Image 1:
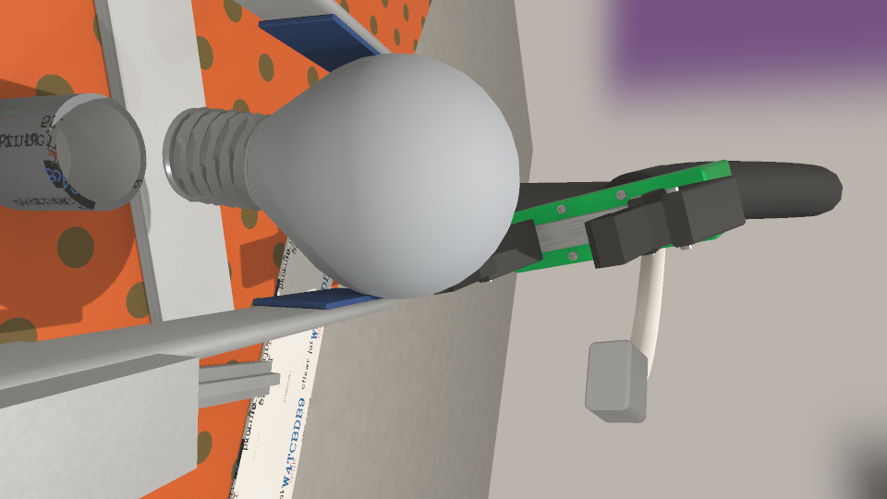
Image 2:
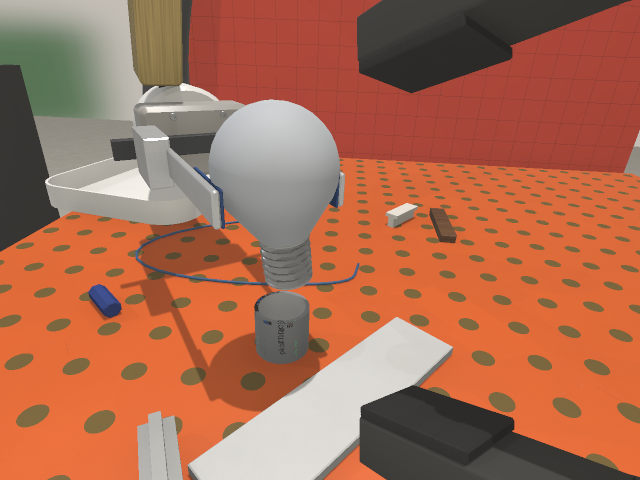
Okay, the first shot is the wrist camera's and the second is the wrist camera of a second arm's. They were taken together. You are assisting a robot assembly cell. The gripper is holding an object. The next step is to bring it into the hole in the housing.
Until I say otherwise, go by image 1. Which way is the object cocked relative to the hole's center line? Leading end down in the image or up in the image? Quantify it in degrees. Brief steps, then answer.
Leading end at (194, 154)
50 mm back along its center line: (362, 174)
If it were straight, that would be at (363, 150)
The difference has a component of 24.6 px down in the image
At about 4.06 px/mm, that's 24.6 / 4.06 = 6.1 mm
Its rear end leans asin(6.1 / 50) = 7° that way, so its leading end points up in the image
=> 7 degrees up
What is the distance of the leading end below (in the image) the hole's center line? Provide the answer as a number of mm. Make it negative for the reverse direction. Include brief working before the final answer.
Leading end at (194, 154), hole at (101, 152)
Gap along the axis ≈ 23.3 mm
Pushed straight in, it lands at (125, 156)
Its miss has a component of 4.1 px down in the image
Scale that way ≈ 3.68 px/mm
Offset = 4.1 / 3.68 = 1.1 mm
=> 1.1
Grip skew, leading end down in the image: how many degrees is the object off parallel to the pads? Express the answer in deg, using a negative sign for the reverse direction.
-7
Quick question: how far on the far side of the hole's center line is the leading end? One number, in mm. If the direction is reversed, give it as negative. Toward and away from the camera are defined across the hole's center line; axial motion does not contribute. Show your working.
Image 1: leading end at (194, 154), hole at (101, 152)
Image 2: leading end at (289, 276), hole at (282, 306)
Let g be the gap along the axis, d the offset away from image 1's camera, and s the offset downward in image 1
s ≈ 1.1 mm
In image 1 it looks 21.8 mm out along the axis: 0.69 g + 0.72 d = 21.8
In image 2 it looks 15.1 mm out along the axis: 0.82 g - 0.46 d - 0.34 s = 15.1
Solving: g = 23.3 mm, d = 7.9 mm
=> 7.9
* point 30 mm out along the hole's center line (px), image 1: (195, 150)
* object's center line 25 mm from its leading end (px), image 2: (283, 235)
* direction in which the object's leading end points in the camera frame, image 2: [0.07, 0.87, 0.49]
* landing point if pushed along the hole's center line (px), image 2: (288, 313)
